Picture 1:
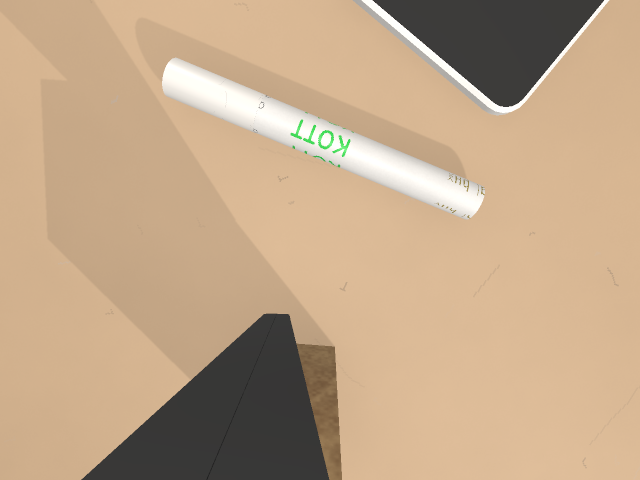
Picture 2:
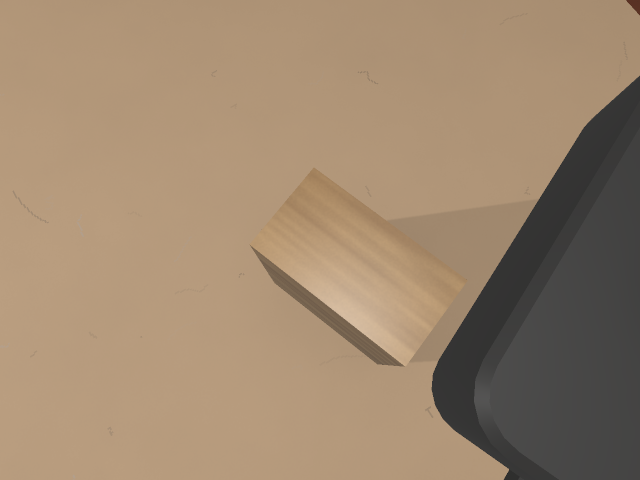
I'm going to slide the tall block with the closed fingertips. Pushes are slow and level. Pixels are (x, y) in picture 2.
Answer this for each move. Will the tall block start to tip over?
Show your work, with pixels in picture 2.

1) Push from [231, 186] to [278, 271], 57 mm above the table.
Center of mass: [350, 282]
The push is 57 mm up, and the edge of the base is 30 mm past the center of mass.
Tipping takes table friction over about 0.5, and most tables have less.
Answer: No.
